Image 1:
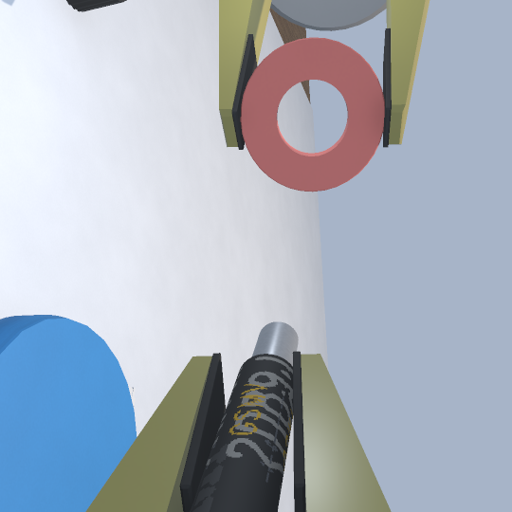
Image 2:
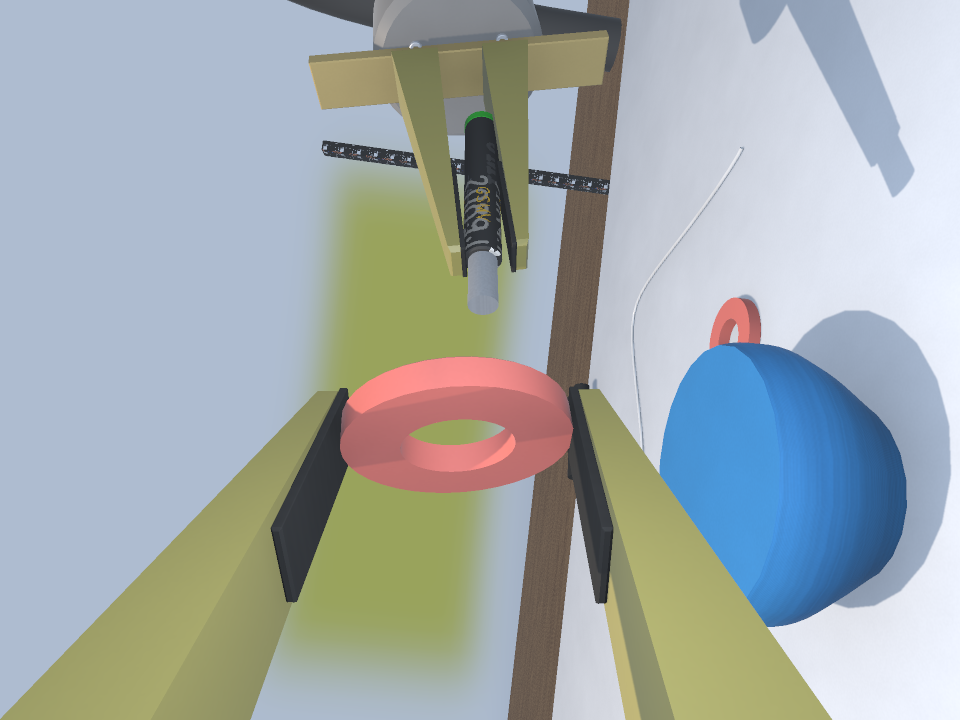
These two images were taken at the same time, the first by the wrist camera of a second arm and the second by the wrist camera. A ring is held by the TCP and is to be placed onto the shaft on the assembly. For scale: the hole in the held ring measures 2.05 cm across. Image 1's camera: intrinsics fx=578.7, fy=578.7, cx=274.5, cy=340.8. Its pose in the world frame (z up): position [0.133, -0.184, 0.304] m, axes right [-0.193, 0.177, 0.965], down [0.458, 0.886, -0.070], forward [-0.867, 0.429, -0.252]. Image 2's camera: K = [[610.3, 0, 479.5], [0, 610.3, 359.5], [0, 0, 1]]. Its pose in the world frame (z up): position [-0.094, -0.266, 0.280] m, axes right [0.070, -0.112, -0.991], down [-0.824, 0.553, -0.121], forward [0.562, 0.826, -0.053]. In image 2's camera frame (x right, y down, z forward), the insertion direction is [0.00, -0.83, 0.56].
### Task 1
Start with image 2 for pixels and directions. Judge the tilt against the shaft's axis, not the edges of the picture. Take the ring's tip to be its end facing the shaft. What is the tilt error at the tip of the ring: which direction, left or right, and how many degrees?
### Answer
Left, 4.1°
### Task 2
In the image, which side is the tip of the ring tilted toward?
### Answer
Left
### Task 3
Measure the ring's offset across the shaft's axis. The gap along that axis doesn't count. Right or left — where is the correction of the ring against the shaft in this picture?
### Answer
Right
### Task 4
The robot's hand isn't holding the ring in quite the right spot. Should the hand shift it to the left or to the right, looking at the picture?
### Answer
It should shift it to the right.
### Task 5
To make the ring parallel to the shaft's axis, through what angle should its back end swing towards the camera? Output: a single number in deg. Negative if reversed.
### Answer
-0.6
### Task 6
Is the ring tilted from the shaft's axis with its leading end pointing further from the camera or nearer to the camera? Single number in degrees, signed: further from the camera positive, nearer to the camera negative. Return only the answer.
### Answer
+0.6
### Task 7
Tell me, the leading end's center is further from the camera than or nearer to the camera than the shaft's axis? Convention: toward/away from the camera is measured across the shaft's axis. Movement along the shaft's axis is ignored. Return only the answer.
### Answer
Nearer
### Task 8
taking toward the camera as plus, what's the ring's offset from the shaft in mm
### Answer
+40.2 mm
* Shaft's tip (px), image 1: (278, 339)
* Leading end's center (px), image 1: (312, 119)
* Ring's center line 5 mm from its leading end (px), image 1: (312, 117)
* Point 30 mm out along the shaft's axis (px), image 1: (291, 290)
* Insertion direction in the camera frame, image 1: [-0.12, 0.45, -0.88]
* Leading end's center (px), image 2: (456, 419)
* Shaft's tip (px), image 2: (483, 305)
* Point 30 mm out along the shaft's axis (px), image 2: (483, 393)
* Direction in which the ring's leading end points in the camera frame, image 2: [-0.08, -0.82, 0.56]
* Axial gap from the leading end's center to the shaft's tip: 59.3 mm
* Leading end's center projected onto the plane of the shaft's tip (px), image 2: (460, 198)
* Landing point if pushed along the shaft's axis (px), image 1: (293, 153)
